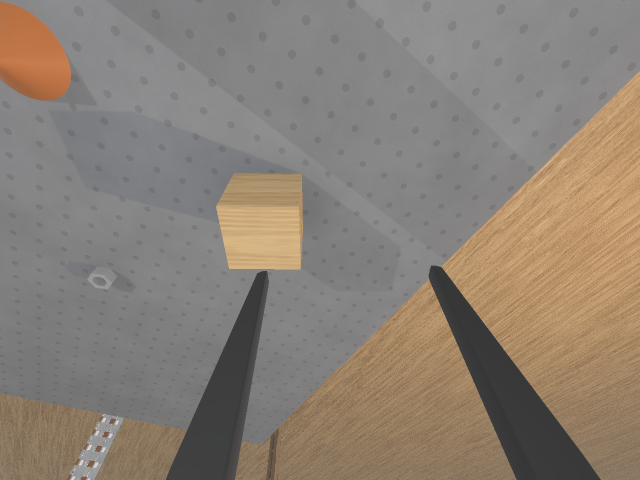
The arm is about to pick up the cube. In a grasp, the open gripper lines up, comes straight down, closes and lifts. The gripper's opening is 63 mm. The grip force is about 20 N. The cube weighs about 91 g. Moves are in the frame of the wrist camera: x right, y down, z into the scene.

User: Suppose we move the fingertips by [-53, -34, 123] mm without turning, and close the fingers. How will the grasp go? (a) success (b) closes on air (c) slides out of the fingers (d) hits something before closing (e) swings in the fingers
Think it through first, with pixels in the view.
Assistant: Open fingertips: [228, 214] and [307, 212]
Their height above the table: 17 mm
Way in: clear.
The fingers overlap it by 37 mm from their tips.
Width at the pads: 53 mm
Once gripped, the pads press on it head-on.
Weight: about 91 g
Center of mass: [266, 220], 1 mm horizontally from the middle of where it's gripped
The pads can hold that.
Answer: a
